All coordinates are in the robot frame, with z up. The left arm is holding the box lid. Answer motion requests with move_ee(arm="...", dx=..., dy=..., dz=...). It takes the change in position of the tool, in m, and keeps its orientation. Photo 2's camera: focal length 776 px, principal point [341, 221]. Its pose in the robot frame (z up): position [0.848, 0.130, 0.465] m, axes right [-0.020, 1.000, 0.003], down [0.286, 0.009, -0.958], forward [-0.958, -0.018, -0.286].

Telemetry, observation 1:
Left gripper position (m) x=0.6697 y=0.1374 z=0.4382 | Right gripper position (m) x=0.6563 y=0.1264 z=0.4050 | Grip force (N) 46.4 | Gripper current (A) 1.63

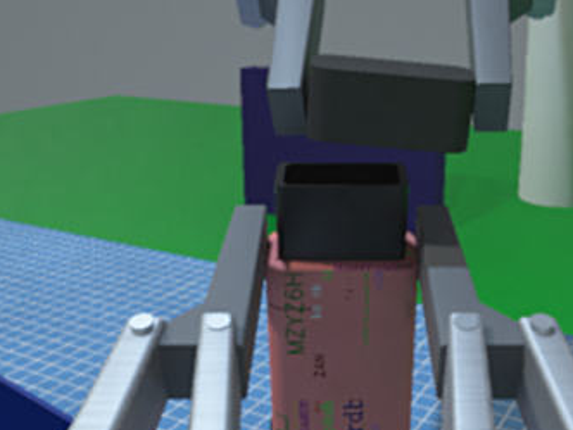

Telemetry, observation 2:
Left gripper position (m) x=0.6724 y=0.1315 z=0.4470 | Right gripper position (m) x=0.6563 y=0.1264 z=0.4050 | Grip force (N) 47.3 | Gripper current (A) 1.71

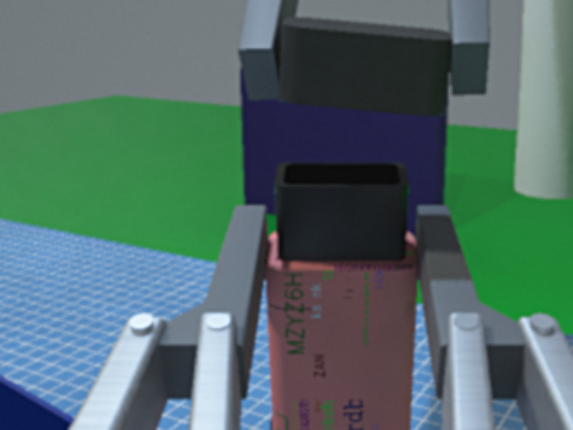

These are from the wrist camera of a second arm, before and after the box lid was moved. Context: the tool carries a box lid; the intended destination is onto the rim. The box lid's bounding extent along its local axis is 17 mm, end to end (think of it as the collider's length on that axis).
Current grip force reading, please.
47.3 N
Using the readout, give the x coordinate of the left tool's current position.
0.6724 m
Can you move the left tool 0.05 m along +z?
move_ee(arm="left", dx=0.0000, dy=0.0000, dz=0.0500)
